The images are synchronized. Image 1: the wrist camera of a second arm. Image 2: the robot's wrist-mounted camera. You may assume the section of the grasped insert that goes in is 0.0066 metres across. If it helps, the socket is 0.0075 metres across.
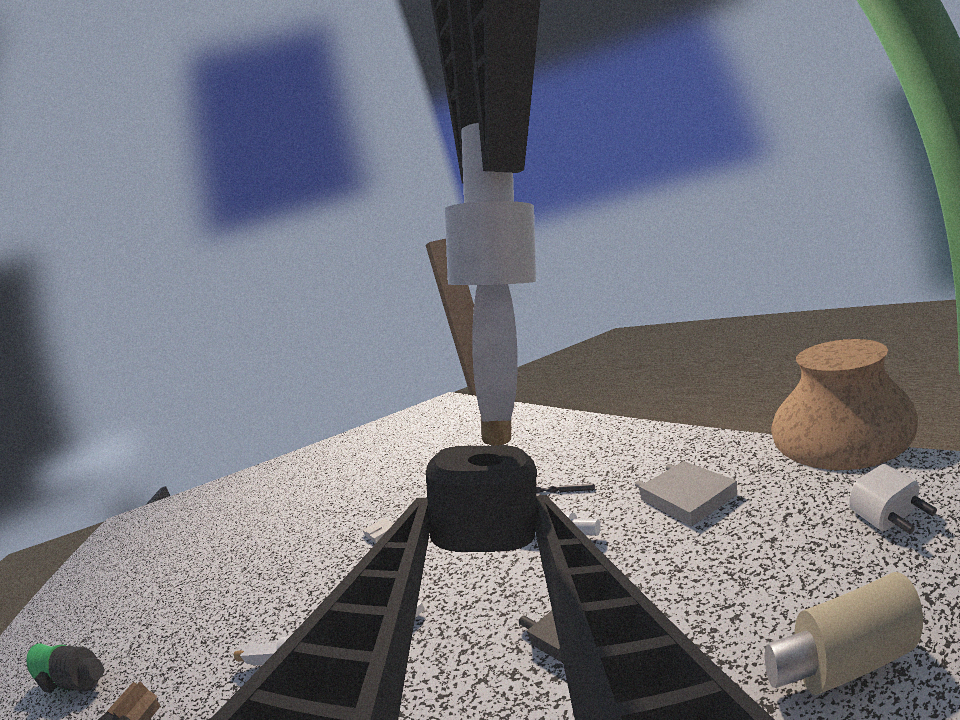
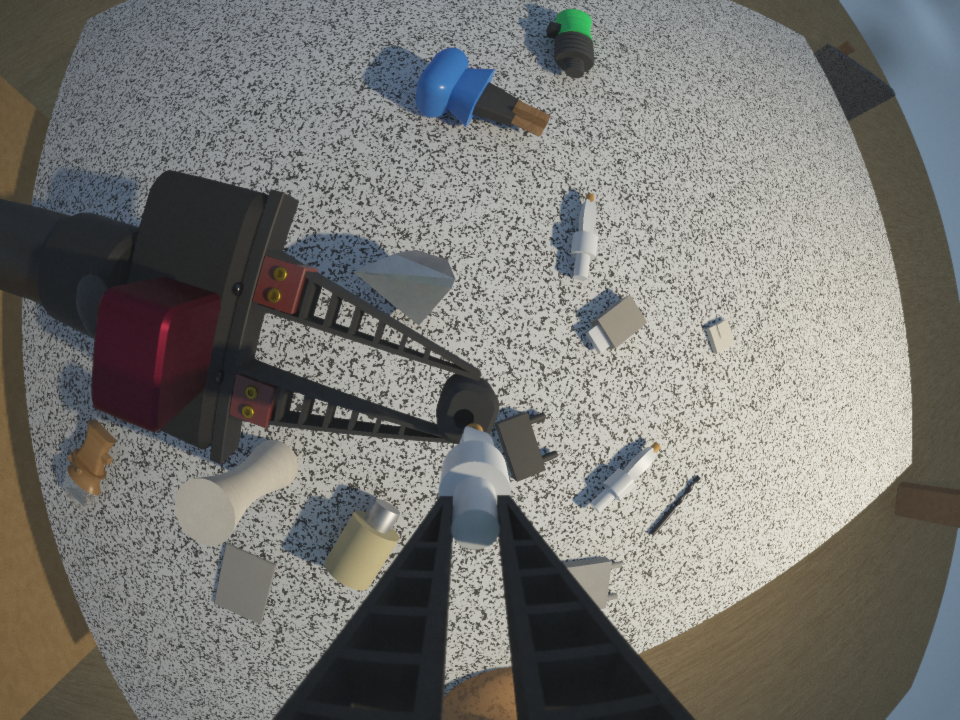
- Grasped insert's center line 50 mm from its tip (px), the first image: (489, 200)
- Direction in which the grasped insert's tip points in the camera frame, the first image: [0.04, 0.97, 0.24]
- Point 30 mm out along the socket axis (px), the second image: (472, 454)
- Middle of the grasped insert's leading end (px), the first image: (496, 439)
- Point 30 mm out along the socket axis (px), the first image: (483, 314)

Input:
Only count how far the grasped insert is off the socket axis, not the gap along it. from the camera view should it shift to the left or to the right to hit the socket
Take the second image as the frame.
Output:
to the left

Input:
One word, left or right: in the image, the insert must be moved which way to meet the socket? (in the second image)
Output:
left
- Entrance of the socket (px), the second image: (463, 419)
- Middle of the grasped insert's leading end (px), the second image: (473, 431)

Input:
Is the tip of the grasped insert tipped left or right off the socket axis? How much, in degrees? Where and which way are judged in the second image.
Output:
Right, 5 deg

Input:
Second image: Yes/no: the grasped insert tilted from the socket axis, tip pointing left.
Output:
No
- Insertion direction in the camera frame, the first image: [0.02, 0.99, 0.12]
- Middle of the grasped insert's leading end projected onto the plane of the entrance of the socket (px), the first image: (496, 452)
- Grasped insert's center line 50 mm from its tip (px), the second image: (474, 497)
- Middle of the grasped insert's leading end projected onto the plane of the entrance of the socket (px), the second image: (472, 428)

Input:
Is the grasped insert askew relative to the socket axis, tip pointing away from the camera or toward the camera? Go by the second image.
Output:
Away

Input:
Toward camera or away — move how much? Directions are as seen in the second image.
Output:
4 mm toward the camera.

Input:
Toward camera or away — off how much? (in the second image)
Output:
4 mm away from the camera.
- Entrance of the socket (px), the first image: (485, 459)
